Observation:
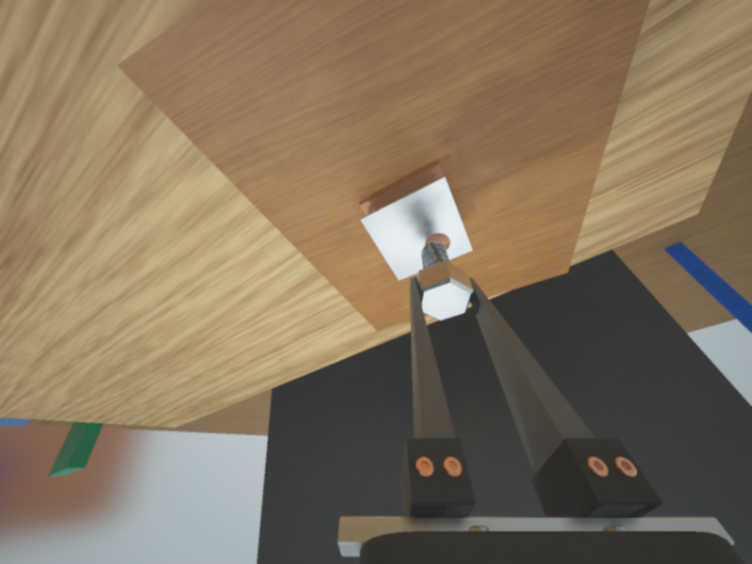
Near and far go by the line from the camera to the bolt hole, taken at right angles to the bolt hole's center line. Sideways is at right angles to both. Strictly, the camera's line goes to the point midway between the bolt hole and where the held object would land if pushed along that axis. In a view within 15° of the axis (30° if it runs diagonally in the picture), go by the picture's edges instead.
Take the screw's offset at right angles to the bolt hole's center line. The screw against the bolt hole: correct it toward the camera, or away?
away
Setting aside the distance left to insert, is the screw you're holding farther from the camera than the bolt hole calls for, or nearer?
Nearer
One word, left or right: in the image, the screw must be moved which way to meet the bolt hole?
right
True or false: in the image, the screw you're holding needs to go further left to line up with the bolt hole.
False
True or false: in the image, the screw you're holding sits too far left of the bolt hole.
True
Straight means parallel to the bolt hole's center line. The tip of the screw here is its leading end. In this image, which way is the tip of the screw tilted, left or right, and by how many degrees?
Right, 2 degrees
